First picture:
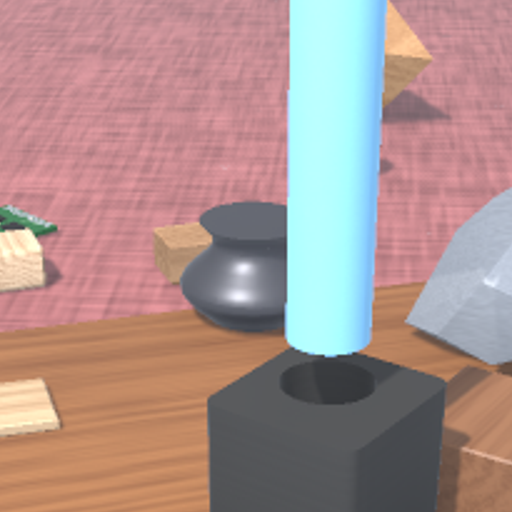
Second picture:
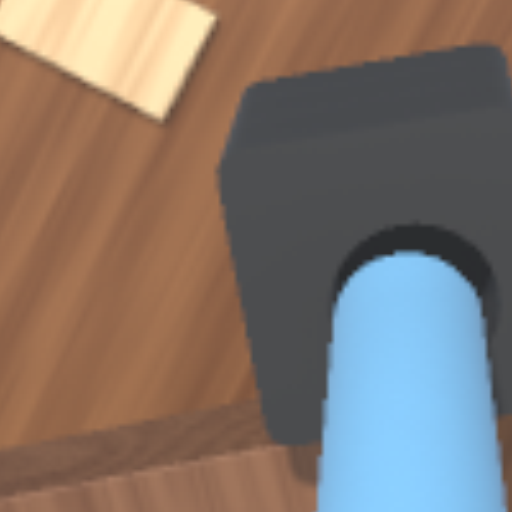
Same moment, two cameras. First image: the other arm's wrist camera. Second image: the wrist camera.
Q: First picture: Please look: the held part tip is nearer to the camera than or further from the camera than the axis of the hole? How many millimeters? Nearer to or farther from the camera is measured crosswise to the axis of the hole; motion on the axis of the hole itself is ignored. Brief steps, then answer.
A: The first picture: tip at (328, 337), hole at (327, 382)
The second picture: tip at (407, 324), hole at (414, 305)
Let g be the gap along the axis, d the offset away from the first picture's camera, and s the offset to the right in the first picture
s ≈ -0.1 mm
In the first picture it looks 9.5 mm out along the axis: 0.9 g + 0.44 d = 9.5
In the second picture it looks -0.9 mm across the axis (right is positive): 0.65 d - 0.76 s = -0.9
Solving: g = 11.3 mm, d = -1.5 mm
So: 1.5 mm nearer
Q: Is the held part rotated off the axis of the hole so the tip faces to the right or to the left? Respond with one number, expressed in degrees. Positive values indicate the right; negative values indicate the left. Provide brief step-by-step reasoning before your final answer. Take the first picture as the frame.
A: Tip at (328, 337)
50 mm back along its center line: (335, 96)
If it were straight, that would be at (335, 96)
The difference has a component of 0.2 px to the left
At about 5.21 px/mm, that's 0.2 / 5.21 = 0.0 mm
Its back end leans asin(0.0 / 50) = 0° that way
So: 0
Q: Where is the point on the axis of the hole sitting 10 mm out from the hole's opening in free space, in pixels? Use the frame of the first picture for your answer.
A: (329, 339)
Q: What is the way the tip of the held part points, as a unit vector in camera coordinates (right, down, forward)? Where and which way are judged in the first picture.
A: [-0.01, 0.83, 0.56]
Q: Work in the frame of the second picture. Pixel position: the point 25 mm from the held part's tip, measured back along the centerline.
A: (408, 396)
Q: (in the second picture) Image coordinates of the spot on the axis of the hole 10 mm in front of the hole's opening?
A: (415, 330)
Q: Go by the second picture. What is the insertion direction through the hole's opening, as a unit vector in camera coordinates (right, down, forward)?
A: [0.11, -0.31, 0.94]
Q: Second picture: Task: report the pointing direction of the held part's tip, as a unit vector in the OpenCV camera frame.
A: [0.11, -0.31, 0.94]
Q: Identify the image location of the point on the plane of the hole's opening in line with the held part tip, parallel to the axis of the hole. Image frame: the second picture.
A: (407, 295)
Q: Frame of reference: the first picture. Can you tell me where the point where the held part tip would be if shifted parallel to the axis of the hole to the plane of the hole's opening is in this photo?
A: (327, 385)
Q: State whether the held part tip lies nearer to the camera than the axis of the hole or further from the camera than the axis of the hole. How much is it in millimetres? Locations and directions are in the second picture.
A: 1.3 mm nearer
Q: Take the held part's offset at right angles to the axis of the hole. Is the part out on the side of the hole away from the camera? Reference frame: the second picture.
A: No
